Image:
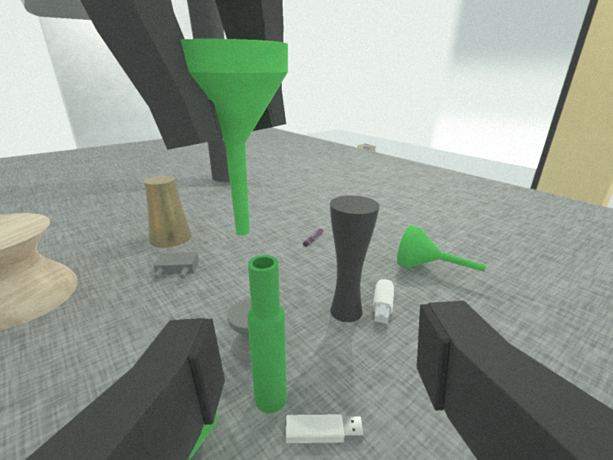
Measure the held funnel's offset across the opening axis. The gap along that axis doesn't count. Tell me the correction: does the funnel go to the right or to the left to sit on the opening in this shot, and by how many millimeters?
To the right, 9 millimeters
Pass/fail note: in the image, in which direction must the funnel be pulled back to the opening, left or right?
Right
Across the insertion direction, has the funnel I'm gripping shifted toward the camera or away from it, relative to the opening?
It has shifted toward the camera.
